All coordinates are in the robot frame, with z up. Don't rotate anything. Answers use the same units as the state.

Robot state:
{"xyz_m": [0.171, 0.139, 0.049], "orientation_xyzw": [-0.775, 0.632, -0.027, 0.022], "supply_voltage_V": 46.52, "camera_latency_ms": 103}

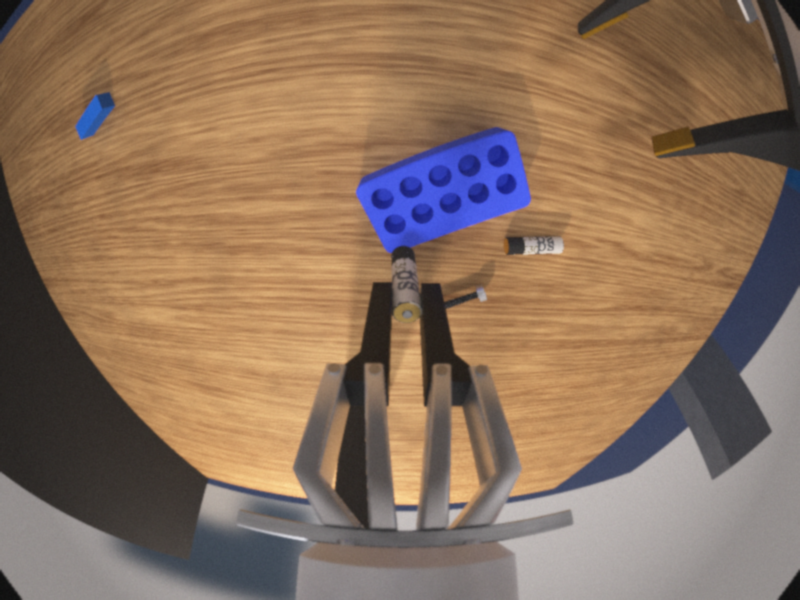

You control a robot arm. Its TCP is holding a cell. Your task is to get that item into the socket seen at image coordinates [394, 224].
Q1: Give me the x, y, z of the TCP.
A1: [0.171, 0.139, 0.049]
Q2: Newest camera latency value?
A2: 103 ms
